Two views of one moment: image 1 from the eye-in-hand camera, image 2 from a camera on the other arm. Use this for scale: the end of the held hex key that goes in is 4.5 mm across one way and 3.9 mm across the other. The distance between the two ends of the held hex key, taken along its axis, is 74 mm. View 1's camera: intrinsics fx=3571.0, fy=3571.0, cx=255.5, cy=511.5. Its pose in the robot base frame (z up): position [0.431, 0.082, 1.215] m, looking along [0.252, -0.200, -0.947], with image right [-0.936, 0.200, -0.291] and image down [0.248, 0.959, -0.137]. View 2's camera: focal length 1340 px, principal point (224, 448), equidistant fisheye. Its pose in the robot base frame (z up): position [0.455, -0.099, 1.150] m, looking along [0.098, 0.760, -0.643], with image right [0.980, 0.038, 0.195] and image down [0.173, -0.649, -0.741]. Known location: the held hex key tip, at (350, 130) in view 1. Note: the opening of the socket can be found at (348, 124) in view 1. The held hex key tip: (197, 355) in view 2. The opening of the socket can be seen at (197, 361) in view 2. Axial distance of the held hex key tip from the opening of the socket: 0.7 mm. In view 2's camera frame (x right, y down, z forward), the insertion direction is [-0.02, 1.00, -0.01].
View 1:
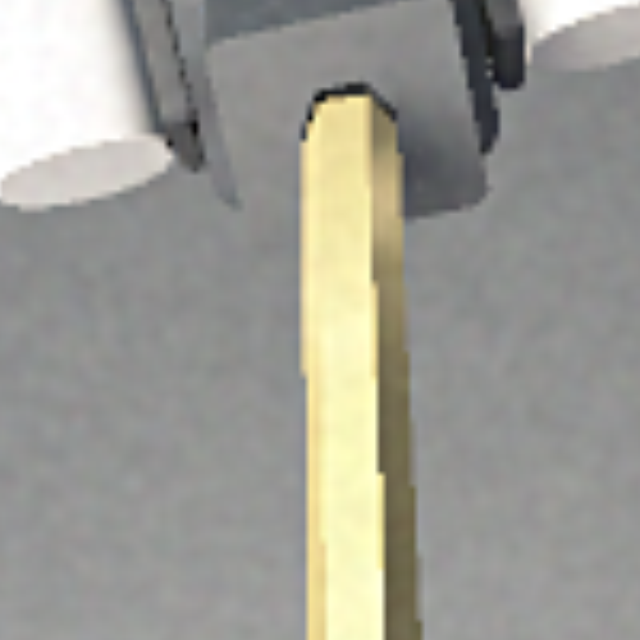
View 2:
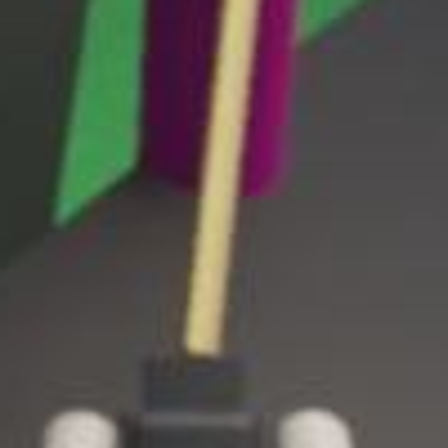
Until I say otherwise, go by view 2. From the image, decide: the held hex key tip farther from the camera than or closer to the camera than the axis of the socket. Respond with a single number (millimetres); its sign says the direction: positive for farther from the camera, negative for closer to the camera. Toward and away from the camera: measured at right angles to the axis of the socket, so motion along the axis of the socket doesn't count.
0.0

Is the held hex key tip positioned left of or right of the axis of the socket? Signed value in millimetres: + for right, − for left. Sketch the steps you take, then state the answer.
Leading end at (197, 355), socket at (197, 361)
Gap along the axis ≈ 0.7 mm
Pushed straight in, it lands at (197, 361)
Its miss has a component of 0.3 px left
Scale that way ≈ 8.28 px/mm
Offset = 0.3 / 8.28 = 0.0 mm
Answer: 0.0

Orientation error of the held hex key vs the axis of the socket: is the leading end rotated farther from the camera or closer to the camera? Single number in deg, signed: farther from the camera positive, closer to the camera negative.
-4

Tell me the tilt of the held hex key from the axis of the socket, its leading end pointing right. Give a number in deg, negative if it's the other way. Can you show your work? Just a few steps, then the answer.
Leading end at (197, 355)
30 mm back along its center line: (224, 121)
If it were straight, that would be at (202, 114)
The difference has a component of 22.2 px right
At about 8.05 px/mm, that's 22.2 / 8.05 = 2.8 mm
Its rear end leans asin(2.8 / 30) = 5° that way, so its leading end points left
Answer: -5
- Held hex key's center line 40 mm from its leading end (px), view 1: (363, 631)
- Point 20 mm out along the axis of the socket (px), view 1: (386, 307)
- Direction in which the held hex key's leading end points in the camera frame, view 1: [0.01, -0.57, 0.82]
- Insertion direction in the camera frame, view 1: [-0.06, -0.49, 0.87]
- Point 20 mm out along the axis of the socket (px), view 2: (200, 199)
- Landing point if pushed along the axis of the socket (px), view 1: (349, 124)
